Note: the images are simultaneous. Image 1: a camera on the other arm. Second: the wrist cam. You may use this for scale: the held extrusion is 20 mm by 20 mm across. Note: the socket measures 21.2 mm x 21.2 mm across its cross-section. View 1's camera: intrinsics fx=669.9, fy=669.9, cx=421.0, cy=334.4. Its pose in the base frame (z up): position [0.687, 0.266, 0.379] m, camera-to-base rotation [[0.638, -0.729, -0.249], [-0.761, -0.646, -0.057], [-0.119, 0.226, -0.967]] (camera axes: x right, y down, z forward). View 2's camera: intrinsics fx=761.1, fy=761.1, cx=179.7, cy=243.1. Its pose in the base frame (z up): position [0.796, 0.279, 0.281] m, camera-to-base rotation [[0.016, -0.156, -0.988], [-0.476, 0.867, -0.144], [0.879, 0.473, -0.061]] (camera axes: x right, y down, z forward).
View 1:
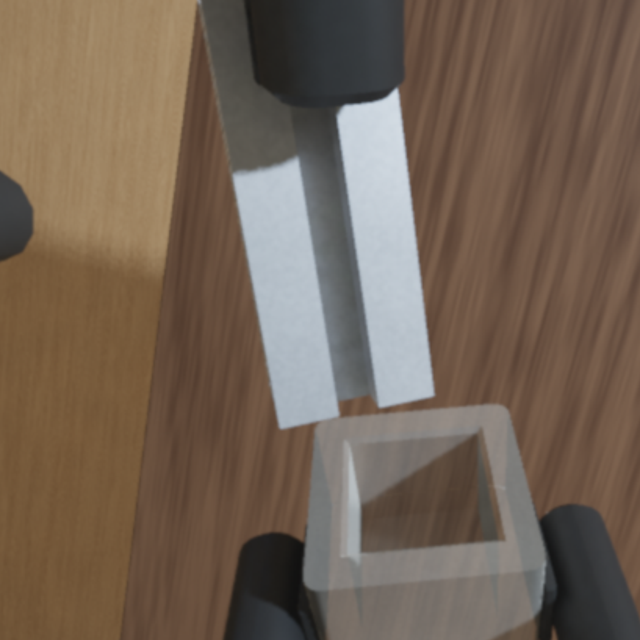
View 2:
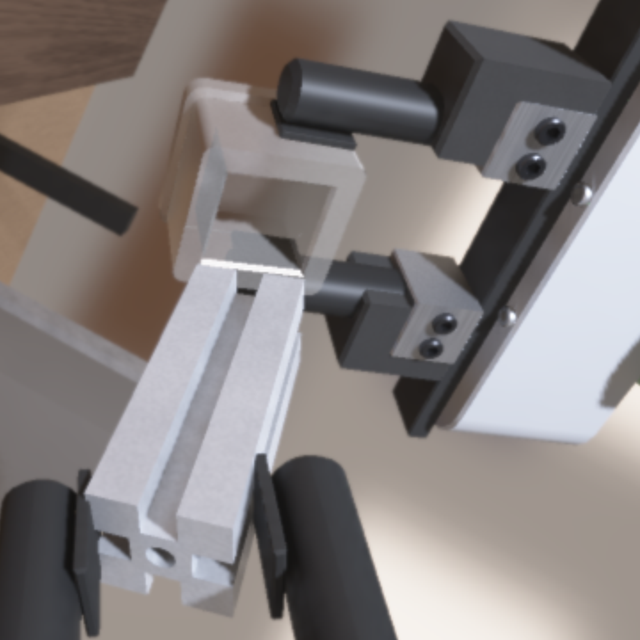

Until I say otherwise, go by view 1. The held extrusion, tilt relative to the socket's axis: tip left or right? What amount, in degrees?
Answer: 1° right

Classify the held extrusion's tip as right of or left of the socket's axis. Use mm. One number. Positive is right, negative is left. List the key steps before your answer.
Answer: Tip at [345, 389], socket at [417, 485]
Gap along the axis ≈ 16.9 mm
Pushed straight in, it lands at [358, 471]
Its miss has a component of 57.0 px left
Scale that way ≈ 6.53 px/mm
Offset = 57.0 / 6.53 = 8.7 mm
Answer: -8.7

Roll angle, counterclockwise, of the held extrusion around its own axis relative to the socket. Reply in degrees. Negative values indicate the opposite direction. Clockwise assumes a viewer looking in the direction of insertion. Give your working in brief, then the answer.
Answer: Across its tip, its midline runs from [273, 403] to [413, 375]
Matched to the socket, that would run from [274, 397] to [415, 380]
So it's rolled about 14° counterclockwise
Answer: +14

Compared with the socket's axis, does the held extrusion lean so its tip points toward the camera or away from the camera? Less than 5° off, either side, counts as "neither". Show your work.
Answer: If it were straight, the held extrusion would be seen about 50° from end-on
It's seen about 72° from end-on
Its tail end leans 72 - 50 = 22° away from the camera, so its tip points toward the camera
Answer: toward

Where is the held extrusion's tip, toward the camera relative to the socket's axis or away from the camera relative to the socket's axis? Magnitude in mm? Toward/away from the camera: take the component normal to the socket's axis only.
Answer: 4.4 mm away

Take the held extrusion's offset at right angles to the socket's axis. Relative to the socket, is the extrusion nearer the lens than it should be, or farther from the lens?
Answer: Farther
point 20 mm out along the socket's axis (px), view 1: [409, 384]
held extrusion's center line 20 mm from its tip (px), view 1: [323, 247]
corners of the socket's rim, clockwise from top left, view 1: [349, 441], [477, 429], [498, 536], [346, 551]
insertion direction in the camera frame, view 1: [0.06, 0.80, 0.59]
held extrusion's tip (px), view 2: [249, 313]
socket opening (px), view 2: [266, 226]
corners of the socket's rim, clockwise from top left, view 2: [228, 175], [332, 189], [300, 273], [203, 261]
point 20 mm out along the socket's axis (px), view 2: [284, 290]
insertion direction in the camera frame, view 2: [-0.08, -0.60, 0.80]
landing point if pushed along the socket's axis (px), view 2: [237, 259]
